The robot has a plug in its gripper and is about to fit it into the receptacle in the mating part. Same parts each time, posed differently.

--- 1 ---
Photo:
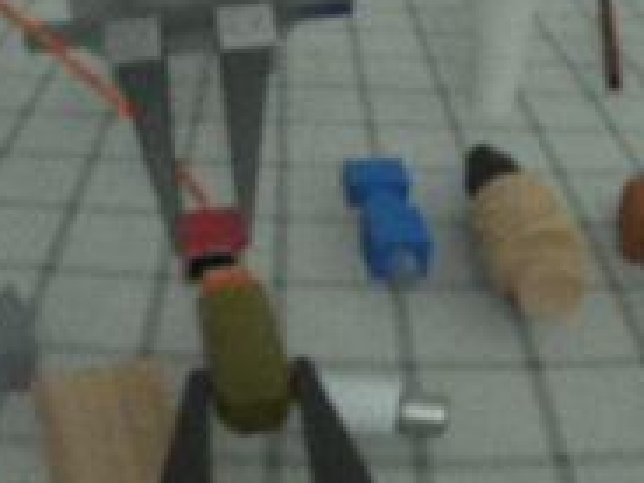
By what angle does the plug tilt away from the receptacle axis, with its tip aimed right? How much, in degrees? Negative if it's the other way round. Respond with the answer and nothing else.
-5

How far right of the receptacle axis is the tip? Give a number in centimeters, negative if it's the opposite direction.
0.30

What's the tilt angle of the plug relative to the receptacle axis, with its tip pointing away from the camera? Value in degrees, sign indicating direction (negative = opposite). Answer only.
-1

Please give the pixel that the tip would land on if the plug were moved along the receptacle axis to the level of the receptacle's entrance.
[223, 253]

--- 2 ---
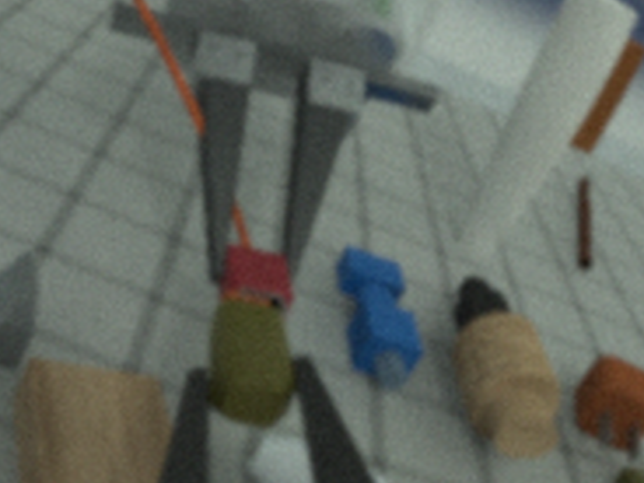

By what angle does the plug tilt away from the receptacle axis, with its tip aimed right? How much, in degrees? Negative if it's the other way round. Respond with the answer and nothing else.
1

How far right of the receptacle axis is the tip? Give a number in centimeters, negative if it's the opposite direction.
-0.28

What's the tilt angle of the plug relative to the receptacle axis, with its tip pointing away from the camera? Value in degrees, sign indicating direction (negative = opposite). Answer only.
8

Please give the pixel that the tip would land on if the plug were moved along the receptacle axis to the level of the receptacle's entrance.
[244, 304]

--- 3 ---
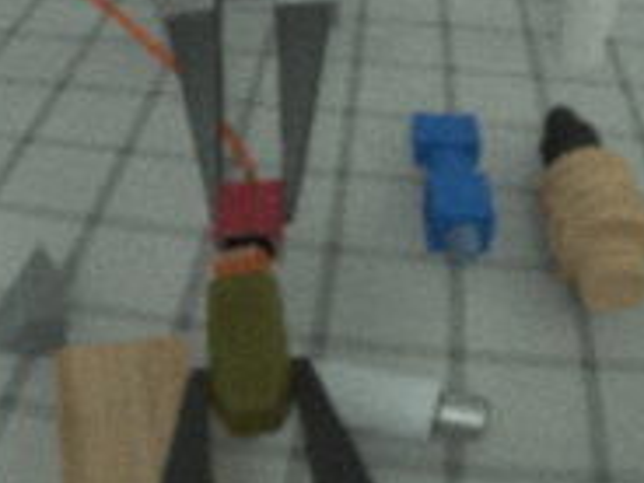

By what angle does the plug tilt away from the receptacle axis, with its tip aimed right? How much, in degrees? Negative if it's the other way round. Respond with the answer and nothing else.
-7

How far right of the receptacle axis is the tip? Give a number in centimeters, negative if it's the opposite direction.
-0.14

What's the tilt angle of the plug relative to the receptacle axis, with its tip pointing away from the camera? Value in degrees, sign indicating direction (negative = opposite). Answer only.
-1

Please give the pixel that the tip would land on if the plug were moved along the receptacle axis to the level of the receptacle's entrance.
[241, 253]

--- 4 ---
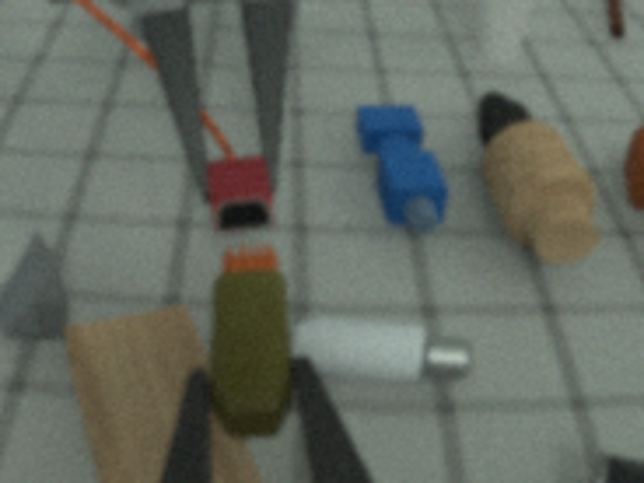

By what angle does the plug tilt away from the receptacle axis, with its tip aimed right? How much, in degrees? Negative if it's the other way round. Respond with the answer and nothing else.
5

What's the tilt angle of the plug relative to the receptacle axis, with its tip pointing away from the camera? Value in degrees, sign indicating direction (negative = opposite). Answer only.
-5

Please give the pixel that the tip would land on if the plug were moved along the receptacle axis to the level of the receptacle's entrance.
[242, 208]

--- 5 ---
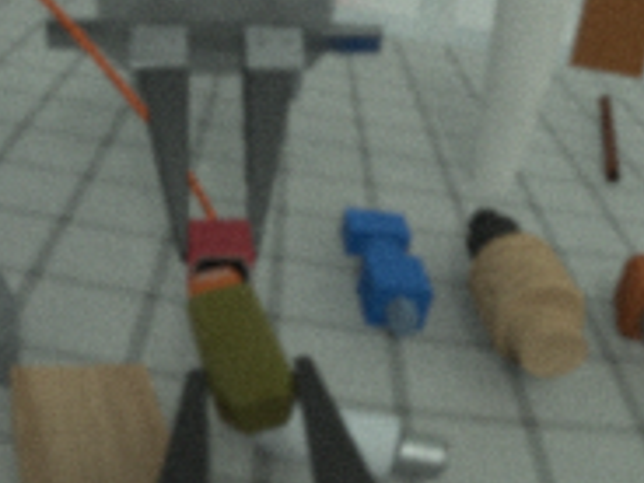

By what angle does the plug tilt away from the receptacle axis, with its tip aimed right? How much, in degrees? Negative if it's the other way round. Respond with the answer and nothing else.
-9

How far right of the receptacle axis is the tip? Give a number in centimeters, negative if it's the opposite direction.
-0.21

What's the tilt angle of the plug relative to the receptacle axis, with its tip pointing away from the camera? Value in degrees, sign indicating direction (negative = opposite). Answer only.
-5

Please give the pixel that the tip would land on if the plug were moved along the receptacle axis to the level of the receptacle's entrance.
[212, 277]
